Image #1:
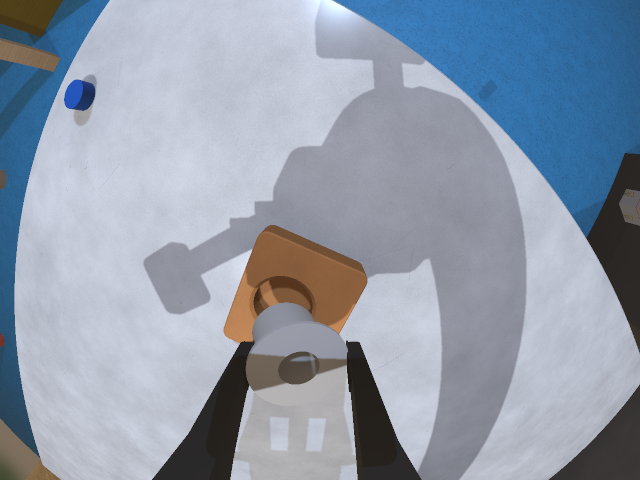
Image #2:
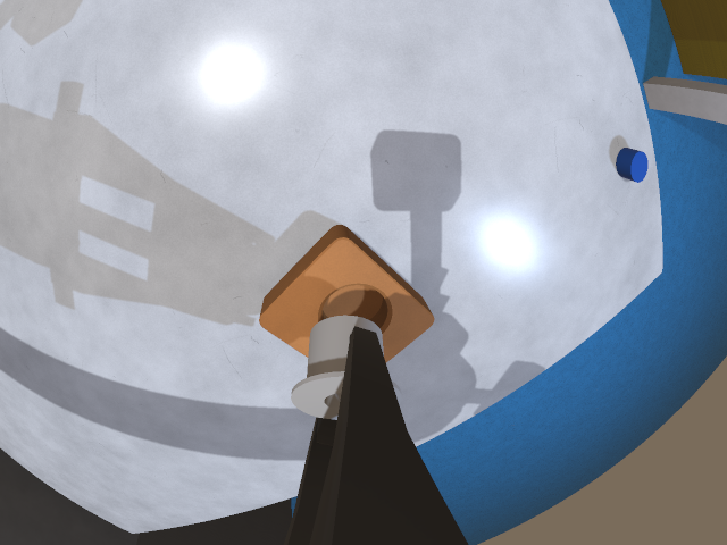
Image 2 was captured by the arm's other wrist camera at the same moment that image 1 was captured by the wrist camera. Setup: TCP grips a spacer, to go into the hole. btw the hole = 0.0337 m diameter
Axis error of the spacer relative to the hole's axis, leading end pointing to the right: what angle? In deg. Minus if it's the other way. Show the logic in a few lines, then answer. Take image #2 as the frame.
Leading end at (346, 337)
10 mm back along its center line: (346, 356)
If it were straight, that would be at (348, 351)
The difference has a component of 3.2 px to the left
At about 2.29 px/mm, that's 3.2 / 2.29 = 1.4 mm
Its rear end leans asin(1.4 / 10) = 8° that way, so its leading end points to the right
Final answer: 8
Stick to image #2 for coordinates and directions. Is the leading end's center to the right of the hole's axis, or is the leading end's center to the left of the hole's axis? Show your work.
Leading end at (346, 337), hole at (355, 316)
Gap along the axis ≈ 16.0 mm
Pushed straight in, it lands at (342, 318)
Its miss has a component of 12.9 px to the left
Scale that way ≈ 2.0 px/mm
Offset = 12.9 / 2.0 = 6.4 mm
Final answer: Left
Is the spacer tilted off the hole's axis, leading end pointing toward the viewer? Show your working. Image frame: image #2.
If it were straight, the spacer would be seen about 38° from end-on
It's seen about 55° from end-on
Its rear end leans 55 - 38 = 17° away from the viewer, so its leading end points toward the viewer
Final answer: Yes
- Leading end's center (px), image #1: (284, 331)
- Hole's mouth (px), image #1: (282, 307)
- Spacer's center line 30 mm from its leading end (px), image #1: (298, 365)
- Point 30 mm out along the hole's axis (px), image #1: (274, 336)
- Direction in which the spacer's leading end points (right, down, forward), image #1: [-0.31, -0.23, 0.92]
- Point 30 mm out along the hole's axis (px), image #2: (364, 355)
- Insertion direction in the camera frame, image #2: [-0.15, -0.46, 0.88]
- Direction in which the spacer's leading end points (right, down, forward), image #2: [-0.04, -0.70, 0.71]
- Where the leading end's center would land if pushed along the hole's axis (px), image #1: (287, 316)
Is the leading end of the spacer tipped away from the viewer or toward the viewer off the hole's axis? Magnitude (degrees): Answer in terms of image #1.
Away, 5 deg
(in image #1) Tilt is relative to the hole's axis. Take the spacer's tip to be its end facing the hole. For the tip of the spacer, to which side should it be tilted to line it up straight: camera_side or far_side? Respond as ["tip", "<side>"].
["tip", "camera_side"]
